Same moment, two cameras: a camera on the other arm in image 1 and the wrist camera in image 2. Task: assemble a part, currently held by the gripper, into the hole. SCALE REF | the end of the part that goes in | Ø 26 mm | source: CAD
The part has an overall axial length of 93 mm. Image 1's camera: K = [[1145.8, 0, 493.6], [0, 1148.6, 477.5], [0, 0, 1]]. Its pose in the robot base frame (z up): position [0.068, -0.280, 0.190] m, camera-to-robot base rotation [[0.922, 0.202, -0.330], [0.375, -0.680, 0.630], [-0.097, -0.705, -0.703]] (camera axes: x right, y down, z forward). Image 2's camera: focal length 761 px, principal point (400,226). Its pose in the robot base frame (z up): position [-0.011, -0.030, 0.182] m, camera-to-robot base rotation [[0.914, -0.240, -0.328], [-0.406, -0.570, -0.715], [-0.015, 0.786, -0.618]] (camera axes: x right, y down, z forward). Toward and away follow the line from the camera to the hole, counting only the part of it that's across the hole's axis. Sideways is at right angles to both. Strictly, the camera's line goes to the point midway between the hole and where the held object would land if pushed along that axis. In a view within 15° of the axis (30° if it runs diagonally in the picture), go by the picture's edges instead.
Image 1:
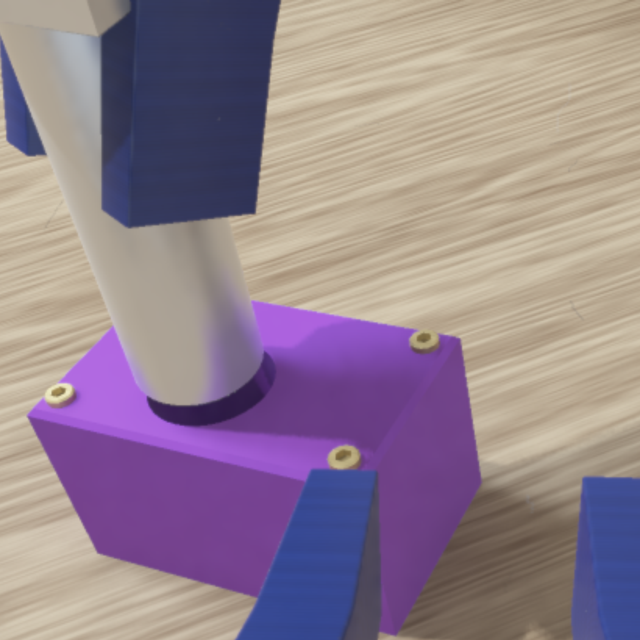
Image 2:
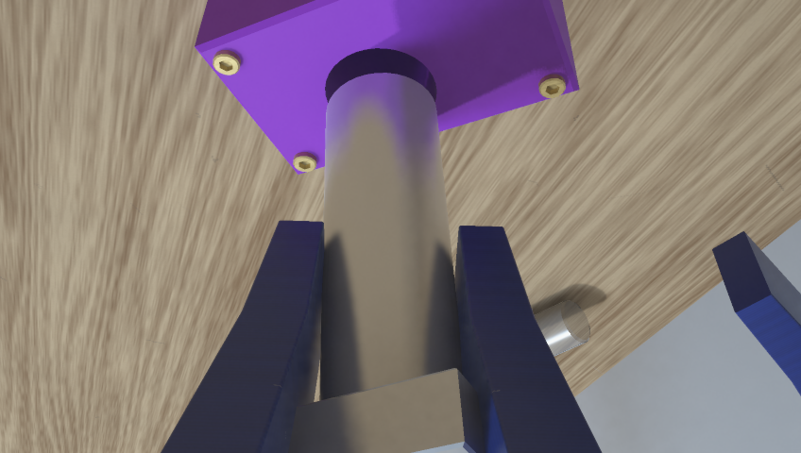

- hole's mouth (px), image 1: (211,382)
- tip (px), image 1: (201,367)
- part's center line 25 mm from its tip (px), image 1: (168,267)
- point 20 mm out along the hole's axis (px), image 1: (183,302)
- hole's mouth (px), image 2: (380,93)
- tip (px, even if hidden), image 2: (381,109)
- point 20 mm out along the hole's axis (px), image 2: (378,153)
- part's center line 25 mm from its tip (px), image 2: (384,189)
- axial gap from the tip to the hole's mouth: 5 mm
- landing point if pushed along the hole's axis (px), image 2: (381,96)
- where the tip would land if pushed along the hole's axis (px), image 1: (207,385)
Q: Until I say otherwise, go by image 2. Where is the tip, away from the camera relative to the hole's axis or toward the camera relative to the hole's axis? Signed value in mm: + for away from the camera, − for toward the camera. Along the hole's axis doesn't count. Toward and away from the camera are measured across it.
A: 1
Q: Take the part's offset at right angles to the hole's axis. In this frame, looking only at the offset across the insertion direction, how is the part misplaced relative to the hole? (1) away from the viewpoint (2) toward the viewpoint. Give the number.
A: 1
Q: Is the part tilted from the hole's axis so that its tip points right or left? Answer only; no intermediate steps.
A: left
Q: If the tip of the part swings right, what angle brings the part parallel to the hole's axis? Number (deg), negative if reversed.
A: 3
